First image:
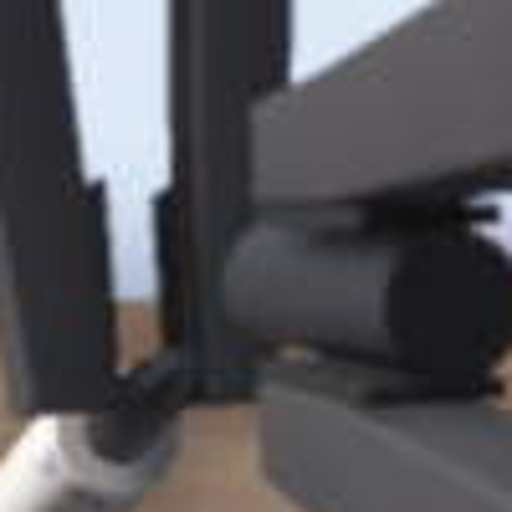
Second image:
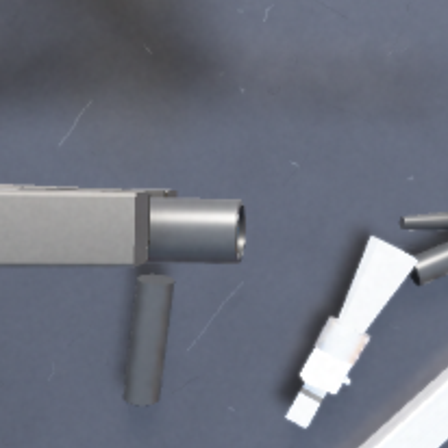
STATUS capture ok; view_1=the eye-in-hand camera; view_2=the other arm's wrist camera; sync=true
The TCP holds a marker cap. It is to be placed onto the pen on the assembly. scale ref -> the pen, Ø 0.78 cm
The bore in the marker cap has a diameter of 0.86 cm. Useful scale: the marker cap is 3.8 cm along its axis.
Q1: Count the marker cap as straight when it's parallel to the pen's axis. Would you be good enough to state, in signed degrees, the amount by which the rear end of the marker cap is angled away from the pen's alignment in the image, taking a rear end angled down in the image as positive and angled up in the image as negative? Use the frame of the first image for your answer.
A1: +21°
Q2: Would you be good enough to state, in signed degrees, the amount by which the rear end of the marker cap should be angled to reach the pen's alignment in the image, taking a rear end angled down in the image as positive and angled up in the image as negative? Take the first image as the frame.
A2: -21°
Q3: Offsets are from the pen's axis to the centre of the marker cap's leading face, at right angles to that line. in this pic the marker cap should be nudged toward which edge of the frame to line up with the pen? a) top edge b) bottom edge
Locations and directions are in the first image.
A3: a
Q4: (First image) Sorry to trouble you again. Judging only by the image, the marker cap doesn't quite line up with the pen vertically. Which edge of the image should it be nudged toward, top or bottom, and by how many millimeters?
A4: Top, 1 mm
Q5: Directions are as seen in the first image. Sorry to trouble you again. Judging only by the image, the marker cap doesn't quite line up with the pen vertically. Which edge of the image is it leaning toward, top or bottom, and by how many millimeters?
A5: Bottom, 1 mm
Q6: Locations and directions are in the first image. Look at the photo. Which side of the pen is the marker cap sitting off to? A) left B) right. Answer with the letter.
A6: B
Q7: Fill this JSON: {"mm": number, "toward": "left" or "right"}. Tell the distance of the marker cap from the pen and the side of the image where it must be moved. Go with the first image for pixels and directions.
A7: {"mm": 1, "toward": "left"}
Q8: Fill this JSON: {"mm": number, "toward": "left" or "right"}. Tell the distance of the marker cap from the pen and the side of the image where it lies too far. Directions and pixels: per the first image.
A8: {"mm": 1, "toward": "right"}
